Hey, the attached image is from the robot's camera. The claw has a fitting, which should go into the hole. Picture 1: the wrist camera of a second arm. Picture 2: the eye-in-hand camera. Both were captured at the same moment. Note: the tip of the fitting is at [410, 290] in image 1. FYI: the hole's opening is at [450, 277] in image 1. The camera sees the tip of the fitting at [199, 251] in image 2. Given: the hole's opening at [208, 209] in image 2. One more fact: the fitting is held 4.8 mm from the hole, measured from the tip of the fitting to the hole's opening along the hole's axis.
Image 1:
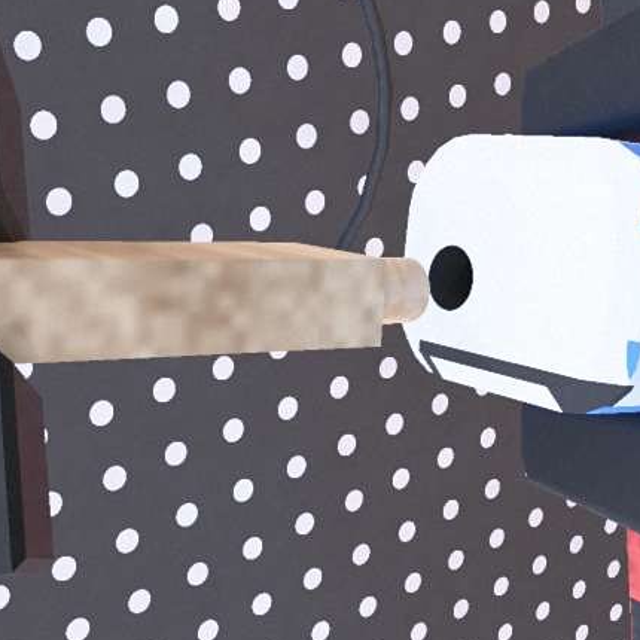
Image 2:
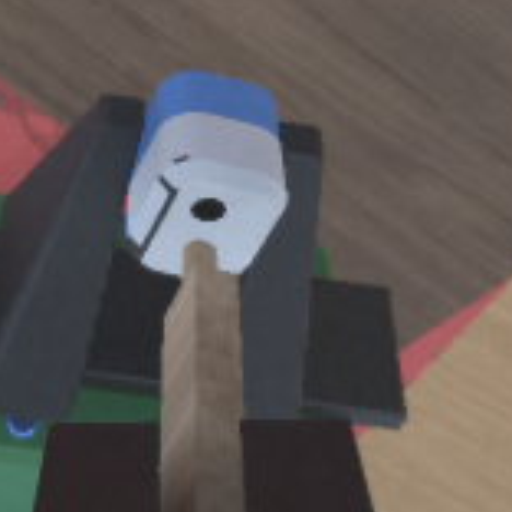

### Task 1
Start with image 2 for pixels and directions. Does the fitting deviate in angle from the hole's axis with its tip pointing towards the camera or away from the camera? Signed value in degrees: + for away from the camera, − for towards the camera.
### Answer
4
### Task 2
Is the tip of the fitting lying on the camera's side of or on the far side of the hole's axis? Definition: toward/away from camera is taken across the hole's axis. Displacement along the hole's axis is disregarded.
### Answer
far side
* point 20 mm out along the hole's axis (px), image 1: [202, 266]
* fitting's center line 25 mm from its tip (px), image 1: [49, 297]
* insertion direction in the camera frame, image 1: [0.84, 0.02, 0.55]
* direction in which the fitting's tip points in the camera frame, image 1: [0.87, -0.03, 0.49]
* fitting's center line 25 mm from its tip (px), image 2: [201, 473]
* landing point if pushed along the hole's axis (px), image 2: [198, 216]
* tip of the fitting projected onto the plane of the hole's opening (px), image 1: [464, 292]
